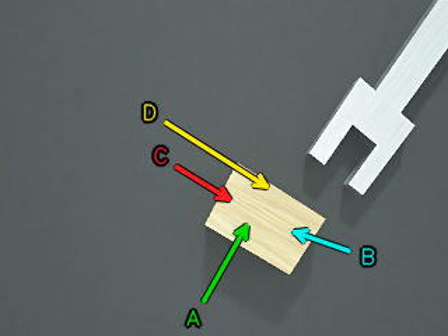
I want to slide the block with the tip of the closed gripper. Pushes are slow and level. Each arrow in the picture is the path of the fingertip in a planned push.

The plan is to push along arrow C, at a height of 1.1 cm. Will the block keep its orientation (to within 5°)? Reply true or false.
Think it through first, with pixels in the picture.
The push goes from [176, 166] to [228, 199].
In the picture, it goes mostly right.
The center of mass is at [262, 220].
The push's line passes through the center of mass.
Pushing right, through the center of mass, slides it with almost no turn.
Answer: true
